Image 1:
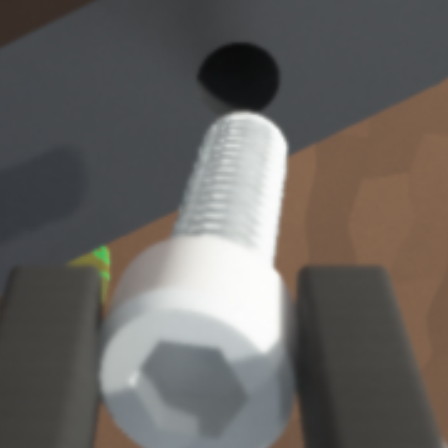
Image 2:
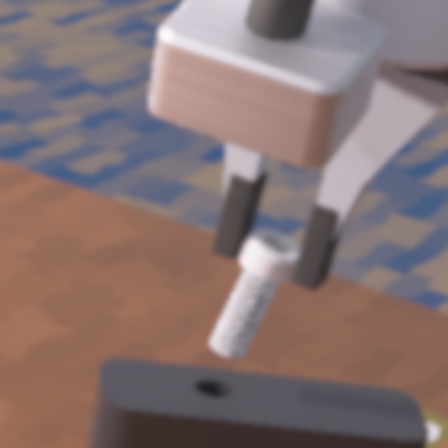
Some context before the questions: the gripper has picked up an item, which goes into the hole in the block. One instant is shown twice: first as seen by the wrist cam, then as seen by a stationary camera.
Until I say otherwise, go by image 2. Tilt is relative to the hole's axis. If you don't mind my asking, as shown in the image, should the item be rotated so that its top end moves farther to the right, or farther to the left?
Its top end should move 13° farther to the left.

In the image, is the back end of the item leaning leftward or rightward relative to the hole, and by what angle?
Rightward, 13°

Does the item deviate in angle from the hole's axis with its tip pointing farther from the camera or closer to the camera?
farther

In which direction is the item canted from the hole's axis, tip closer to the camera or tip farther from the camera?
farther

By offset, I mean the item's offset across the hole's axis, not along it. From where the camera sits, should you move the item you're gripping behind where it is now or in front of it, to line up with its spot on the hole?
In front

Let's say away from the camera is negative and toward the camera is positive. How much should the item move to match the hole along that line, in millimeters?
+2 mm

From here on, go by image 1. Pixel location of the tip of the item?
(245, 150)

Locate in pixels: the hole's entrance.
(238, 80)

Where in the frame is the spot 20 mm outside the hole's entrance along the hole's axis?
(264, 170)

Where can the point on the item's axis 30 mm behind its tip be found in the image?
(201, 335)

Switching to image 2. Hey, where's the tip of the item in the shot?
(227, 347)

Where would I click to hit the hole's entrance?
(214, 388)

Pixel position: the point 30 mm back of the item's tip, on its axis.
(269, 260)

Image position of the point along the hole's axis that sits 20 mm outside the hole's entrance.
(225, 323)

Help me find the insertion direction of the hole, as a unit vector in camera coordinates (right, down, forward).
[-0.10, 0.93, 0.36]

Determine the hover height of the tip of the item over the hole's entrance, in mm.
12 mm

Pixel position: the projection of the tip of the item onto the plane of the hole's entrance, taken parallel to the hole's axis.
(220, 386)

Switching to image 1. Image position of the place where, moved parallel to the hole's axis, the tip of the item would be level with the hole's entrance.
(231, 99)

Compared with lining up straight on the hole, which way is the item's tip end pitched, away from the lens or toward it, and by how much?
Away from the lens, 7°
